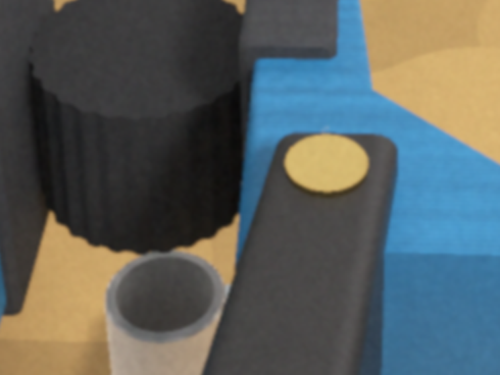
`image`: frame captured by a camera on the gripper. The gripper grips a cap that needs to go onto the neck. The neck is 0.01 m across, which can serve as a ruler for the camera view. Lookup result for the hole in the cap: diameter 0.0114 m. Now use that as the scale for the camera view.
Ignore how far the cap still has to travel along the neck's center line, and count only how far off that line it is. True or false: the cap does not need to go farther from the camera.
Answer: True
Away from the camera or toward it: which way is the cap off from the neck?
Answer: away
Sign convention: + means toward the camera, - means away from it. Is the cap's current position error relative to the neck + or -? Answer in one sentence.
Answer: The error is -.
